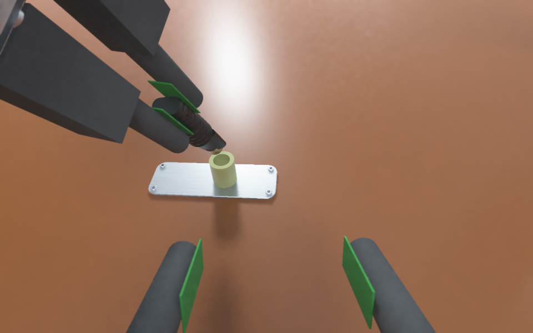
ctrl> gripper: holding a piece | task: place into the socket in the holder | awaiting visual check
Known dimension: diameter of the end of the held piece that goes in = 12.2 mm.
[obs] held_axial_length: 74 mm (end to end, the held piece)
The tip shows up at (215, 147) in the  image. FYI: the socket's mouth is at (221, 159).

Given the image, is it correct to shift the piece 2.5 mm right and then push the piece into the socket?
No. Swing the piece's rear end 17° right and 26° away from the camera, pivoting on its tip. Then make that move, and guide it straight in.
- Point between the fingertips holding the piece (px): (186, 121)
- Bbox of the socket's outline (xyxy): [213, 154, 229, 165]
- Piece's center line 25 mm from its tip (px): (202, 136)
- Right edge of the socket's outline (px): (229, 158)
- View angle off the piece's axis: 28°
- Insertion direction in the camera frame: [0.04, 0.69, 0.72]
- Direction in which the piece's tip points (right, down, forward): [0.22, 0.25, 0.94]
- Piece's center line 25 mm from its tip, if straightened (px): (210, 120)
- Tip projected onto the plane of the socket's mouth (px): (218, 160)
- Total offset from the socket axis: 2.5 mm
